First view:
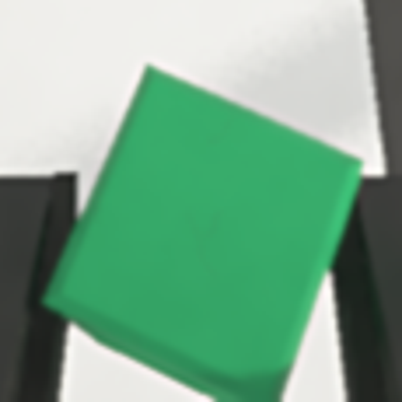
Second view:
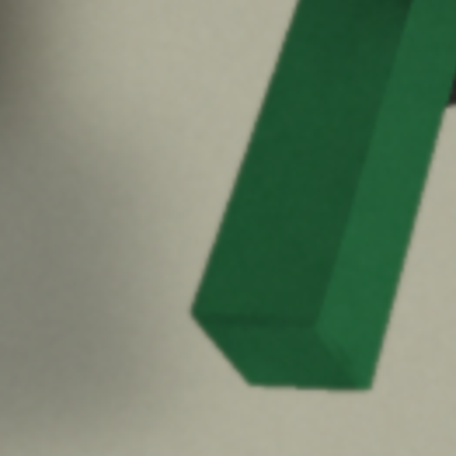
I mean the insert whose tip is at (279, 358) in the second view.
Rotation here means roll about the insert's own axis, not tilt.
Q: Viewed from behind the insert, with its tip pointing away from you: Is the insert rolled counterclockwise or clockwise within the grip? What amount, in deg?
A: 23° clockwise
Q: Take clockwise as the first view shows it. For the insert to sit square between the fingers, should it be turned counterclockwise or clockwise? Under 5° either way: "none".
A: counterclockwise
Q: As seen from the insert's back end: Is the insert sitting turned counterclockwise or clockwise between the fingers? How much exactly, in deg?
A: 23° clockwise
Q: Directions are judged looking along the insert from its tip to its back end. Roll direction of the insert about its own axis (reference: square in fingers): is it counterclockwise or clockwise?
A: counterclockwise
